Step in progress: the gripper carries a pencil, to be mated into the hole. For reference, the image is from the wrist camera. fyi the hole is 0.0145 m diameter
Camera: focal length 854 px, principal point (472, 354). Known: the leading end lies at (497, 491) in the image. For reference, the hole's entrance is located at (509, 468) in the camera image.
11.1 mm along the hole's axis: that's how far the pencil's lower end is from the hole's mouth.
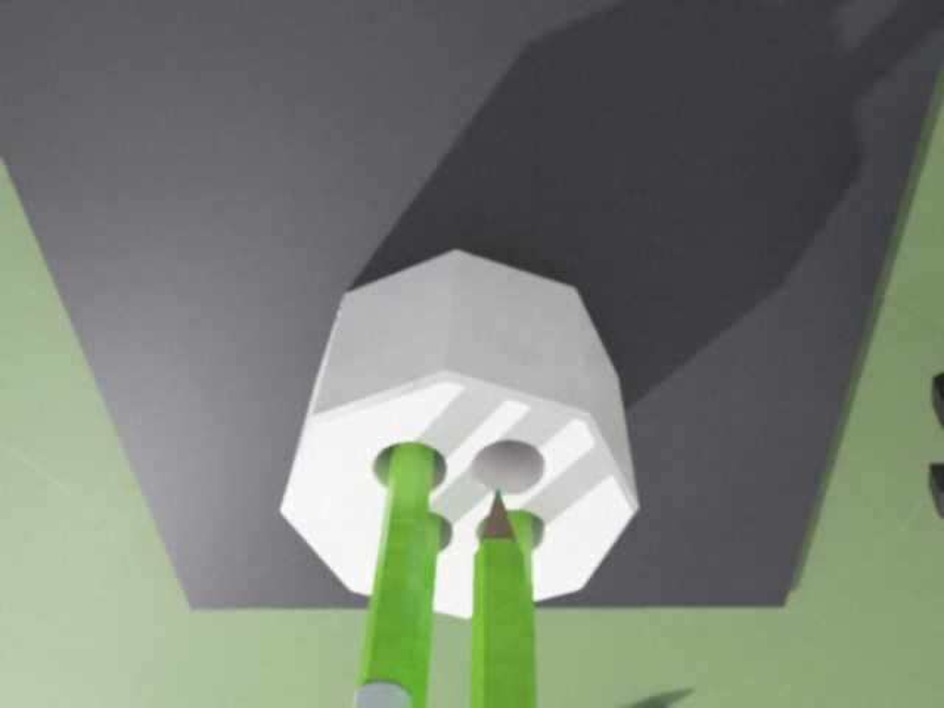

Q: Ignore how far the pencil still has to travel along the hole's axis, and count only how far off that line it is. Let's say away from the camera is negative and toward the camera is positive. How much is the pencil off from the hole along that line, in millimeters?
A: +5.8 mm

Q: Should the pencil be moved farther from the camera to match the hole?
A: Yes

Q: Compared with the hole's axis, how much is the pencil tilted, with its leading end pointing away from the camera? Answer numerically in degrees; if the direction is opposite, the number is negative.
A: 3

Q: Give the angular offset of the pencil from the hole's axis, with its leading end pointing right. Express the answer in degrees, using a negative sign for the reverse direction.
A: -1

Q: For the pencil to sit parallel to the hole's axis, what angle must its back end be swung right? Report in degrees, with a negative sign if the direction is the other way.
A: -1
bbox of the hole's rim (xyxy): [472, 441, 546, 494]
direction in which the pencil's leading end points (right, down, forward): [0.02, -0.58, 0.82]
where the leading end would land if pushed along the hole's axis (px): (498, 447)
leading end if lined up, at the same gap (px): (509, 512)
